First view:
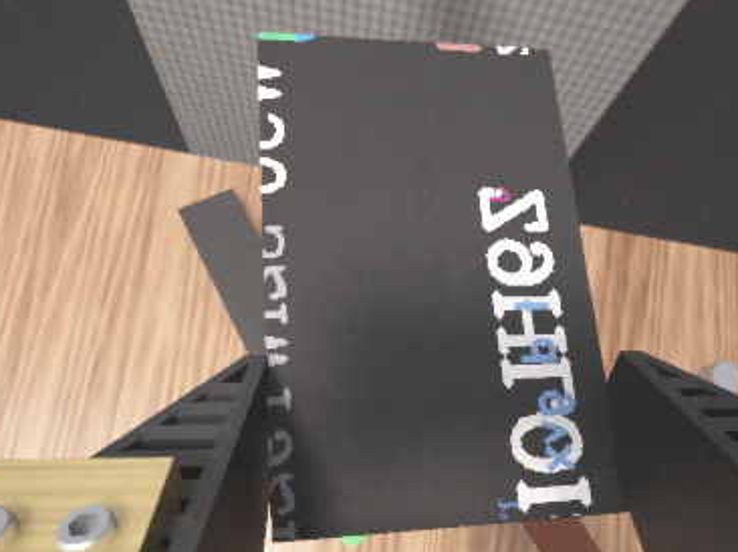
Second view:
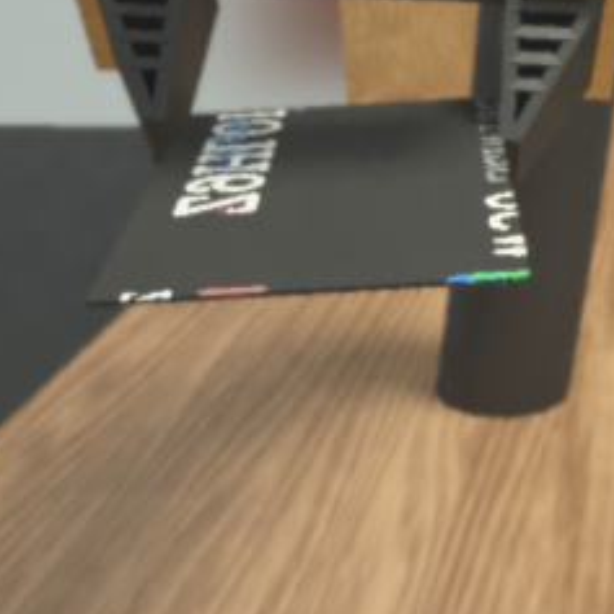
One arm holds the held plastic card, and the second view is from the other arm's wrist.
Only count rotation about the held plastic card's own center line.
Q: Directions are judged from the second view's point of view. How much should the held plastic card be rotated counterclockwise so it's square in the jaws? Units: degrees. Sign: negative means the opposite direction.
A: -6
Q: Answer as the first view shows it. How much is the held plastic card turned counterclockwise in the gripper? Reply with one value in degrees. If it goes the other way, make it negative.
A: -6
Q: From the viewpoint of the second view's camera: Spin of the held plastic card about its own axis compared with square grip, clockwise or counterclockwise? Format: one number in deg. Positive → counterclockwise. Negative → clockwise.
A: 6
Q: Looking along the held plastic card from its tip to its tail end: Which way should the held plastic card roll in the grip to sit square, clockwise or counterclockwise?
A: Clockwise
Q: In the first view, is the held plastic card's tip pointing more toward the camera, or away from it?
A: Away
